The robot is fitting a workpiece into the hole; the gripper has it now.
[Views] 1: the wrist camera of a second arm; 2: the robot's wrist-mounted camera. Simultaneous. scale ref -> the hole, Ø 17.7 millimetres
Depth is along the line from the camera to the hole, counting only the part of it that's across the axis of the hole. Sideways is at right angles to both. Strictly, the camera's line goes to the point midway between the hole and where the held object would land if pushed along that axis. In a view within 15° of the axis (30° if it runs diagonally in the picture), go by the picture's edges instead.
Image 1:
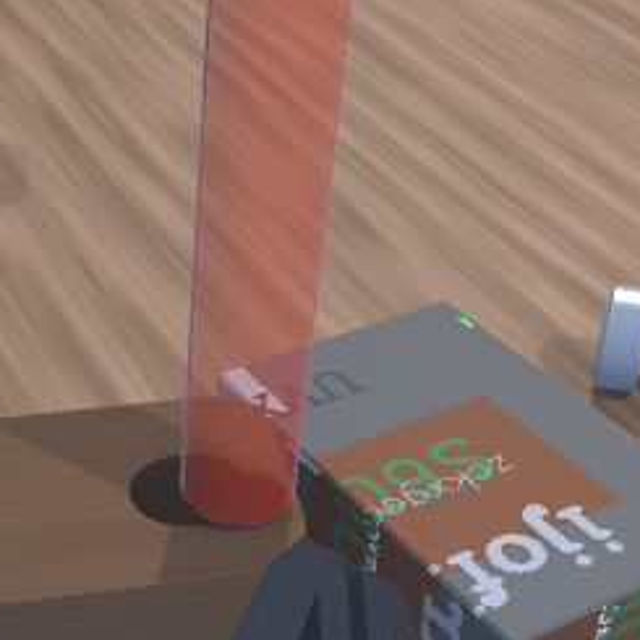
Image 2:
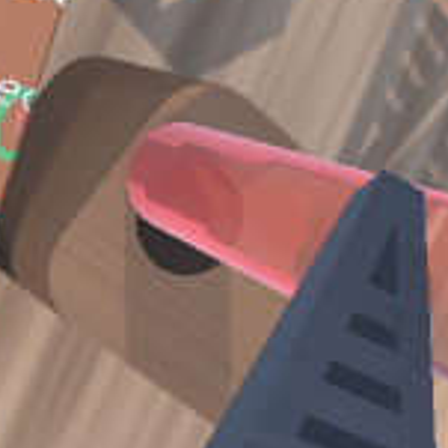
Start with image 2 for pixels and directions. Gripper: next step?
Swing the workpiece's back end 5 degrees further from the camera, pivoting on its tip. Shift the workpiece 5.2 mm toward the bottom of the picture and 5.2 mm further from the camera. Then guide it straight in.
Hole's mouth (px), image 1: [189, 488]
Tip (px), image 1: [237, 494]
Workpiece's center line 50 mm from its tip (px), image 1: [266, 157]
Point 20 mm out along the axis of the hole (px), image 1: [184, 370]
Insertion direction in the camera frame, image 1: [-0.01, 0.75, 0.66]
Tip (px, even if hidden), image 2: [177, 176]
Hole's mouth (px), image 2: [191, 219]
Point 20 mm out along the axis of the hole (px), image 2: [244, 244]
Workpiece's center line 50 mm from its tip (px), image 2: [300, 224]
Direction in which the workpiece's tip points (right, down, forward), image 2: [-0.46, -0.17, 0.87]
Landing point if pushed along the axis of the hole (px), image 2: [175, 175]
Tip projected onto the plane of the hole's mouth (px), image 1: [237, 499]
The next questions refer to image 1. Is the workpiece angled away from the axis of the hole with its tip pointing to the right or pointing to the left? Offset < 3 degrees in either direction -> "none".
Left
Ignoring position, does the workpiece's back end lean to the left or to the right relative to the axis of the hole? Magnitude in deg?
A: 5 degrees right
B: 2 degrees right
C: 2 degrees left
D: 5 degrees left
A
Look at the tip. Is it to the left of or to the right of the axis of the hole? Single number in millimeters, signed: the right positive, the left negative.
+6.8
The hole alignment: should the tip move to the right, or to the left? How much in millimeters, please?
Left, 6.8 mm
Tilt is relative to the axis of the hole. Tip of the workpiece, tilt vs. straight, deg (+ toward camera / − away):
2°
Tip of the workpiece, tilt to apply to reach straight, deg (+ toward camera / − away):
-2°
